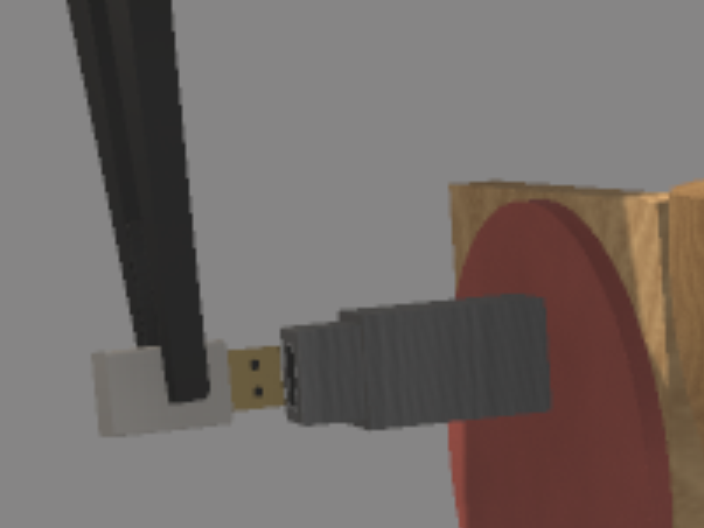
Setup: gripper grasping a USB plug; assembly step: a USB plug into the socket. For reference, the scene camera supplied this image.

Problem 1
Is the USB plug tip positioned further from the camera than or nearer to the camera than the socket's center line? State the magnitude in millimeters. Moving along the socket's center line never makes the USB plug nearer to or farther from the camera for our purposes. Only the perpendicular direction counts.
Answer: Hard to tell from this view: somewhere between 7 mm nearer and 4 mm further. I'd look again from closer, or from another side.

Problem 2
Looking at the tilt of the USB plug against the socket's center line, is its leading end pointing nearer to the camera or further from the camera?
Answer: Further

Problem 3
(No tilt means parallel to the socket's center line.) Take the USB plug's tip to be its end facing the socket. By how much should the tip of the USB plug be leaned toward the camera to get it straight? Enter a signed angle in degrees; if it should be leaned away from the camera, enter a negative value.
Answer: 7.4°

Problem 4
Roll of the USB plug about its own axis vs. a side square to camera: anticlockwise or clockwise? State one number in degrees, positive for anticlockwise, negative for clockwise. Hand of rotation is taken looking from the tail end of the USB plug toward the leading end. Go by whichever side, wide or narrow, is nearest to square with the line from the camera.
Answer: -1.3

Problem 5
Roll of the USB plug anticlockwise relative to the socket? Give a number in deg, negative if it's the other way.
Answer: 5.4

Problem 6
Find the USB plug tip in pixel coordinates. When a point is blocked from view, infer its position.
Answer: (278, 375)

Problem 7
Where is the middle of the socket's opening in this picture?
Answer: (291, 376)

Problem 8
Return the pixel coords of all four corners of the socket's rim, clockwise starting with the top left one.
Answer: (285, 344), (293, 346), (297, 408), (290, 406)

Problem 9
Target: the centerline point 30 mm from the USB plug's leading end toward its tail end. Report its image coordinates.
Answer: (137, 391)

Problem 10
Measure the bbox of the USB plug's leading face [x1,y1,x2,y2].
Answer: [270, 345, 285, 406]

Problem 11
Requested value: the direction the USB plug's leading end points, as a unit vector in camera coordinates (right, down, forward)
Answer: [0.90, -0.08, 0.42]

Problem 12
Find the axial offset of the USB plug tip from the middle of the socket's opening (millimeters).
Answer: 2 mm

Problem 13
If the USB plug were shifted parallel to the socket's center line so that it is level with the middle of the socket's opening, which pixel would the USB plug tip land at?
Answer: (287, 374)
